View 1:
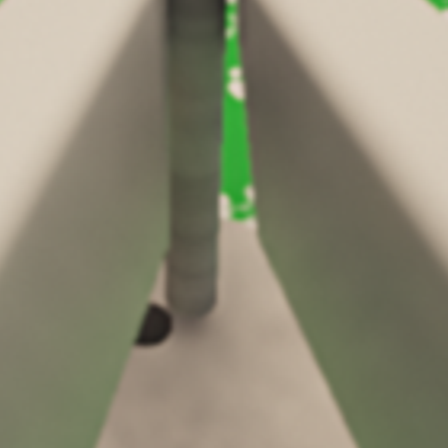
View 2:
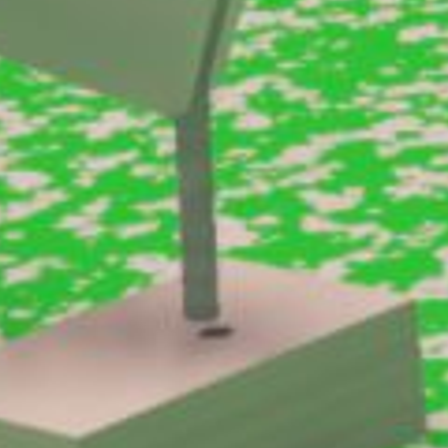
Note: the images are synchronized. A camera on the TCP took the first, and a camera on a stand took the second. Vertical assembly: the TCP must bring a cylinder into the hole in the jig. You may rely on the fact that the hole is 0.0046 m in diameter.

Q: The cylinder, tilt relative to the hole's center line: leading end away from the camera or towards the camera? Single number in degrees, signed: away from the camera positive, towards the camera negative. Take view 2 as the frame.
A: +5

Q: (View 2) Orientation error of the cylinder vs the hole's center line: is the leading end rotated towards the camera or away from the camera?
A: away

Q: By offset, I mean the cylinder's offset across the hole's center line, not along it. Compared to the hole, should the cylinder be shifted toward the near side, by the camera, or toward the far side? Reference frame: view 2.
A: Toward the far side, 3.7 mm.

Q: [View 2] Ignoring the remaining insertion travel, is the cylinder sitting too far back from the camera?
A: No.

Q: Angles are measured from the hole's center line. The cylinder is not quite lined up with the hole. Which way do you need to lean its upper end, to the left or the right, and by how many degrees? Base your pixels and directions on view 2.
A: To the left, 2°

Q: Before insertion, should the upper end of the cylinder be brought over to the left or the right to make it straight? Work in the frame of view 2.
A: left

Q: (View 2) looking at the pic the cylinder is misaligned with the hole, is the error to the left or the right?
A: to the left

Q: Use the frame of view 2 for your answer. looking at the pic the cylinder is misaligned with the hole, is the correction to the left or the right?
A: to the right
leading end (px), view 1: [191, 299]
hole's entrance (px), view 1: [146, 324]
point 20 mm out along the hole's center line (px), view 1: [130, 178]
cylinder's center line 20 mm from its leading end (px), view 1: [194, 132]
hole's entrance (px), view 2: [215, 332]
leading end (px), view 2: [201, 317]
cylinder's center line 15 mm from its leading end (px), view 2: [196, 202]
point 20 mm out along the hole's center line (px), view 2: [201, 176]
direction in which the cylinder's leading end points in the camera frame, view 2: [0.00, 0.94, 0.33]
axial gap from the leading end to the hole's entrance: 3.3 mm
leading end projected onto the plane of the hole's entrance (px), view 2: [204, 343]
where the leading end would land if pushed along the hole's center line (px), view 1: [192, 321]
